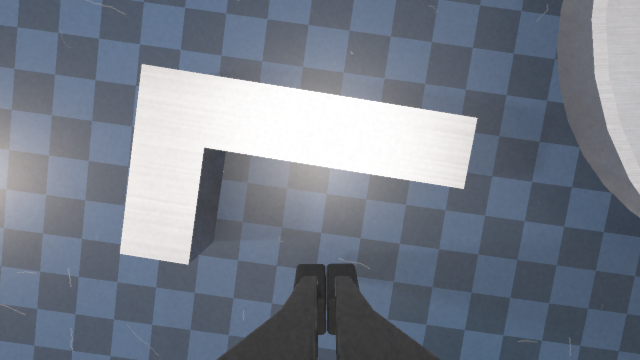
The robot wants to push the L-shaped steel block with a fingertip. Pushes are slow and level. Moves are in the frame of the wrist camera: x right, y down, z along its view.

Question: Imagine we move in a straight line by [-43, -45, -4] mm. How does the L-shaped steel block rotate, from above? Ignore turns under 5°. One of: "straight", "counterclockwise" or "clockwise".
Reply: clockwise

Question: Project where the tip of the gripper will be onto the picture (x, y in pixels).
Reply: [185, 136]
